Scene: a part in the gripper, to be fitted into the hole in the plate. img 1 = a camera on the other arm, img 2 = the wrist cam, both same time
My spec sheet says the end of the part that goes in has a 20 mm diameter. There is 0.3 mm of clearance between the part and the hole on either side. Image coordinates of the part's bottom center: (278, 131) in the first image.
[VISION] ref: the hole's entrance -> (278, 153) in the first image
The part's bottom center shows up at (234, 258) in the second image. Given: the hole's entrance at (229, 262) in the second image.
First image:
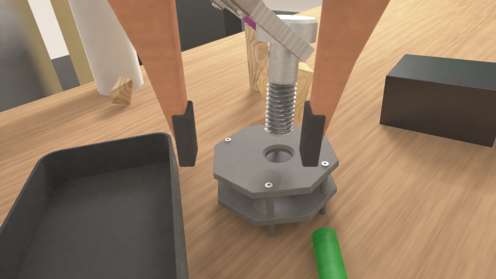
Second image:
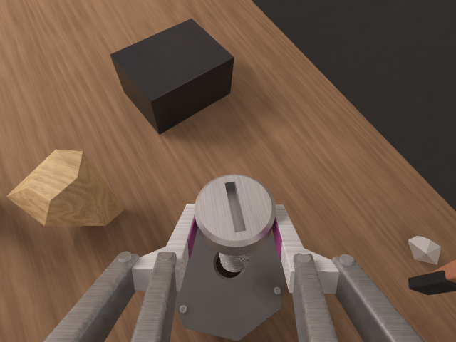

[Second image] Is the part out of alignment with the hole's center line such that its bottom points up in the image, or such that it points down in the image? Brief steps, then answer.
Bottom at (234, 258)
50 mm back along its center line: (234, 228)
If it were straight, that would be at (242, 241)
The difference has a component of 13.3 px up in the image
At about 1.88 px/mm, that's 13.3 / 1.88 = 7.1 mm
Its top leans asin(7.1 / 50) = 8° that way, so its bottom points down in the image
Answer: Down

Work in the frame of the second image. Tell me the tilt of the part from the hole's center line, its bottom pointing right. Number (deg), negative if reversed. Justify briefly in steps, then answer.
Bottom at (234, 258)
50 mm back along its center line: (234, 228)
If it were straight, that would be at (242, 241)
The difference has a component of 7.8 px left
At about 1.88 px/mm, that's 7.8 / 1.88 = 4.1 mm
Its top leans asin(4.1 / 50) = 5° that way, so its bottom points right
Answer: 5

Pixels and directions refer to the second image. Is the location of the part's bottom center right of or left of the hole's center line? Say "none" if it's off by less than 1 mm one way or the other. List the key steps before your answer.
Bottom at (234, 258), hole at (229, 262)
Gap along the axis ≈ 19.6 mm
Pushed straight in, it lands at (232, 262)
Its miss has a component of 2.4 px right
Scale that way ≈ 1.34 px/mm
Offset = 2.4 / 1.34 = 1.8 mm
Answer: Right
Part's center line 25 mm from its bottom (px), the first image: (281, 97)
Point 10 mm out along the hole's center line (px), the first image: (277, 141)
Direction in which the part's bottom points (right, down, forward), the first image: [-0.03, 0.91, 0.41]
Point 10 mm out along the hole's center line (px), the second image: (230, 260)
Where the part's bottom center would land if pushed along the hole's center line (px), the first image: (279, 154)

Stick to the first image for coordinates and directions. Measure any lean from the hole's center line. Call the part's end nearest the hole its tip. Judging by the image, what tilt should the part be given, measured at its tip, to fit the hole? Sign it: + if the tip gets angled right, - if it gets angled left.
6°

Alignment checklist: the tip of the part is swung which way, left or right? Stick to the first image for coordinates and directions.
left

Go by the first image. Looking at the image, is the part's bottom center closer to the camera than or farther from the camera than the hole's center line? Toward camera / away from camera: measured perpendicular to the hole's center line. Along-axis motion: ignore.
Closer
